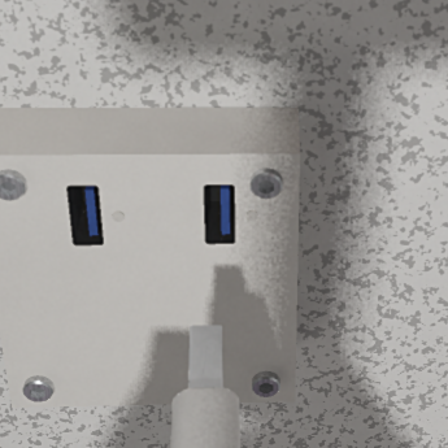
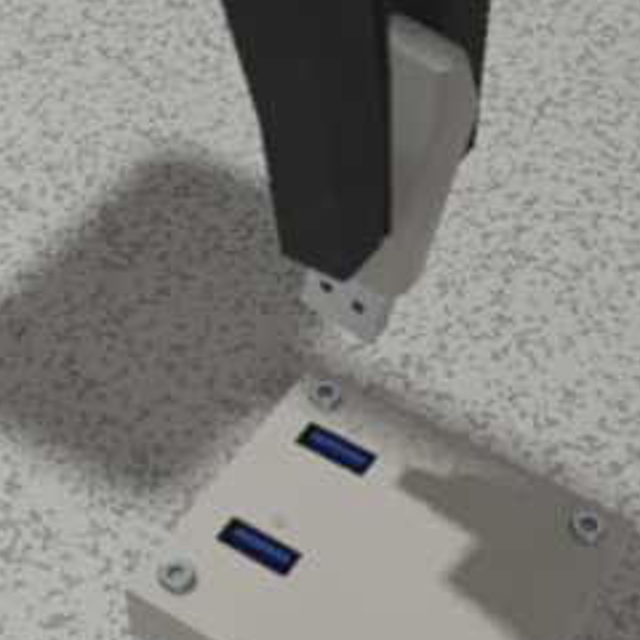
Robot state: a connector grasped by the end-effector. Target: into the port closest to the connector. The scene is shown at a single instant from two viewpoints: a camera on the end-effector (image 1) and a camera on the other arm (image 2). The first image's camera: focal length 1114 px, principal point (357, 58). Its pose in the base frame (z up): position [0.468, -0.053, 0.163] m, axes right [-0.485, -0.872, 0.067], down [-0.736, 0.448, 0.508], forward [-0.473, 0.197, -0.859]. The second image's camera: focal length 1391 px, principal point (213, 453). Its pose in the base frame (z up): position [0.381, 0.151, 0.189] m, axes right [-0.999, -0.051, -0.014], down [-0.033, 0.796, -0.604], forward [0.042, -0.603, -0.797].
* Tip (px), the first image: (204, 351)
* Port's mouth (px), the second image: (336, 448)
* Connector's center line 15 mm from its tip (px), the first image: (204, 442)
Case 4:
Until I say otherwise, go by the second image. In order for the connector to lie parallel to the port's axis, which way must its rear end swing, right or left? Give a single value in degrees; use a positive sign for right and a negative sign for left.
-7
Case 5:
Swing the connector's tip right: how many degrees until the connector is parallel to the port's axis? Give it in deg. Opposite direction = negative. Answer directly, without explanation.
7
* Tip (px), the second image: (343, 315)
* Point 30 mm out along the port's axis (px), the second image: (348, 320)
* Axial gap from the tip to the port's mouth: 31.6 mm
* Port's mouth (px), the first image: (219, 214)
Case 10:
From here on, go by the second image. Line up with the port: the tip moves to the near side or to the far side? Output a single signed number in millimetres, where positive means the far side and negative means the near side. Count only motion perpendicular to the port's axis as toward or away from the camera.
0.6
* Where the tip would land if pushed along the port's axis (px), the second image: (331, 451)
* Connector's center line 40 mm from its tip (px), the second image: (406, 90)
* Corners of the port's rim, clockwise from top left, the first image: (202, 184), (235, 184), (236, 244), (204, 244)
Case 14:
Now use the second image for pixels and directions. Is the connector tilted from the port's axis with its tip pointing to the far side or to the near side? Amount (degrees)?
Far side, 1°
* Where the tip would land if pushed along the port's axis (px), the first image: (214, 213)
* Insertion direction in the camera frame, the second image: [0.01, 0.60, 0.80]
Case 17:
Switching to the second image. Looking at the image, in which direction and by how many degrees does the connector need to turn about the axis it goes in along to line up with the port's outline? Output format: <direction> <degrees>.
counterclockwise 3
